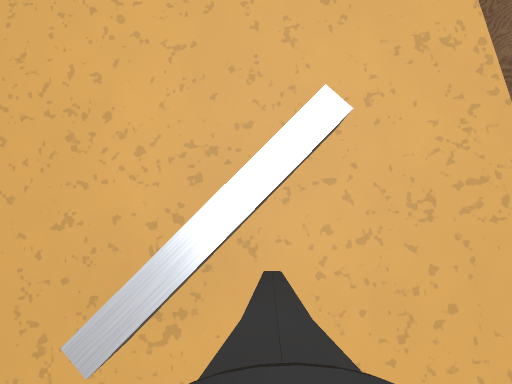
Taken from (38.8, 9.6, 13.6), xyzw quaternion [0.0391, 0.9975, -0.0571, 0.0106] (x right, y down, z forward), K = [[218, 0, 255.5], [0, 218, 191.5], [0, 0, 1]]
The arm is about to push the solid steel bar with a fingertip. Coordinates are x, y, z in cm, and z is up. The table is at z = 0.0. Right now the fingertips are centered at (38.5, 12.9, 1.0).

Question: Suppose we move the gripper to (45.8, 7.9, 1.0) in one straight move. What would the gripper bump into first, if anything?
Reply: The solid steel bar

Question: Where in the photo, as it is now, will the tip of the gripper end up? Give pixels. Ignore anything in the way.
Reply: (140, 196)

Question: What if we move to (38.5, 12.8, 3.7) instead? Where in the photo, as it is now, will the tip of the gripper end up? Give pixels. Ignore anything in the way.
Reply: (275, 289)

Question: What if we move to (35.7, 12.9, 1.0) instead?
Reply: (321, 271)
